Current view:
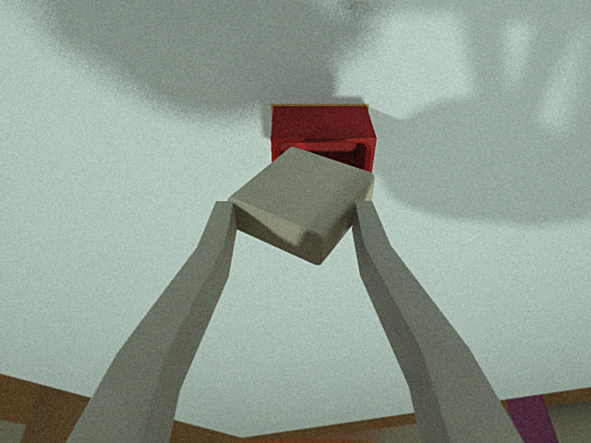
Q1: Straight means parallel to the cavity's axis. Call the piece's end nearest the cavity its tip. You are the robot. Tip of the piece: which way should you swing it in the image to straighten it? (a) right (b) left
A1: b
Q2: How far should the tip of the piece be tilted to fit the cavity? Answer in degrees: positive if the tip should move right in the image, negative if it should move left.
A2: -33°
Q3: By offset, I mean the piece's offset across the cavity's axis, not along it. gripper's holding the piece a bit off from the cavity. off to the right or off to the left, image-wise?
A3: to the right
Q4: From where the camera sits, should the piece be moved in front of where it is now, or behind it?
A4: behind
